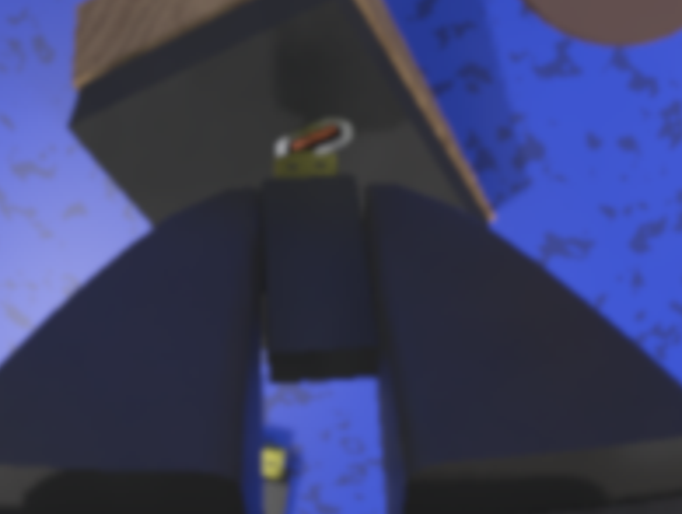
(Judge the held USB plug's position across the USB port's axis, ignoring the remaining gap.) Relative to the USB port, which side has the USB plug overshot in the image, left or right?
Left
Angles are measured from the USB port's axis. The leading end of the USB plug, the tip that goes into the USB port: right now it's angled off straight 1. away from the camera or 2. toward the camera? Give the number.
1
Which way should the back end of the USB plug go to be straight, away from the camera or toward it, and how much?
Away from the camera, 3 degrees.
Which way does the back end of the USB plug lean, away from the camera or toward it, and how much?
Toward the camera, 3 degrees.
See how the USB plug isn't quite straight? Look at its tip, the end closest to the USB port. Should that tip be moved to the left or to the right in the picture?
Right
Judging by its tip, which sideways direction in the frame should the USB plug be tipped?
Right
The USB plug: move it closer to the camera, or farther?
Closer
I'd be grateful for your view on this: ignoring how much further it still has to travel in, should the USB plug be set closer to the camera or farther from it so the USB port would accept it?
closer
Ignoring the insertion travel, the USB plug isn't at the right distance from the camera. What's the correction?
Bring it closer to the camera.
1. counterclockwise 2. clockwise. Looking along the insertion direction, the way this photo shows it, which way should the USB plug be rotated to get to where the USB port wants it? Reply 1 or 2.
1
